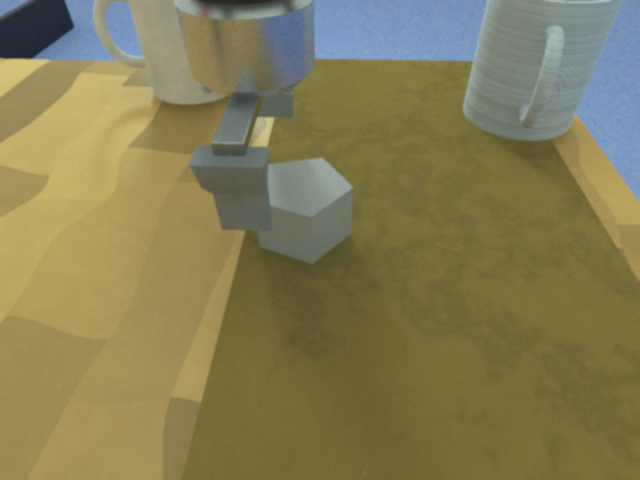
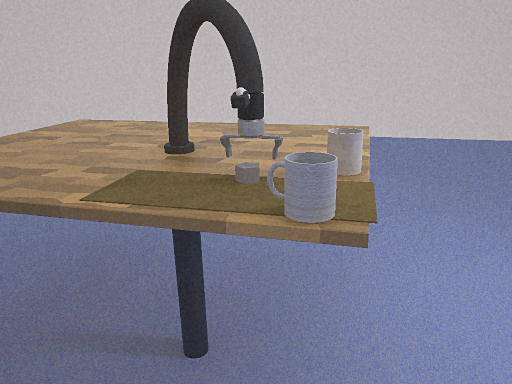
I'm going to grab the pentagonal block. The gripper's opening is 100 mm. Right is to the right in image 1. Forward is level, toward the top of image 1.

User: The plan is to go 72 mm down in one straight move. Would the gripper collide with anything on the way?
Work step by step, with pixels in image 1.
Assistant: Path of the gripper's tip: (263, 161) to (273, 254)
Height above the table: 48 mm to -25 mm
After 49 mm, a finger hits the table at (239, 287).
Answer: Yes.
